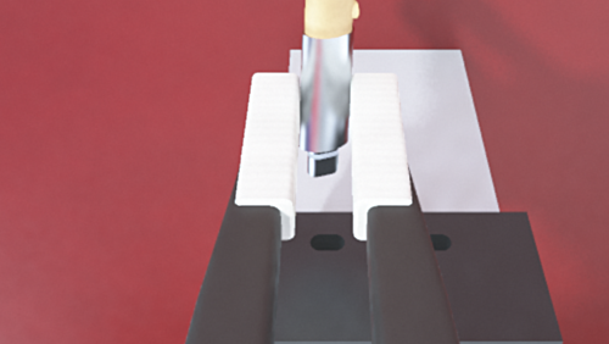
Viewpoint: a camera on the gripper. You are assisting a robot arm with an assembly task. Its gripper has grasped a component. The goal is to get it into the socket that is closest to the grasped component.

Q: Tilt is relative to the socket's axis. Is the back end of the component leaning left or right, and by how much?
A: Right, 2°
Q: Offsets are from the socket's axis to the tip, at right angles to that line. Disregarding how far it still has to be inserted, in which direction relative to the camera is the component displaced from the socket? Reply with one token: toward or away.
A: away
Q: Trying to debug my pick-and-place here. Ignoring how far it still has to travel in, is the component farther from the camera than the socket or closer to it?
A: Farther
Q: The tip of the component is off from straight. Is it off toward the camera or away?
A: toward
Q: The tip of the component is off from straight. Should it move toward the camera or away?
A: away
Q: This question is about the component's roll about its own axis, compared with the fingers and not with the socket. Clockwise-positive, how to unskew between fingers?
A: +21°
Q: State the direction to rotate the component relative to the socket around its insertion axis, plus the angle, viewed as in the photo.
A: clockwise, 21°
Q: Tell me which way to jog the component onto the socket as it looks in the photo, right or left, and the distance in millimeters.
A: Right, 0.9 millimeters
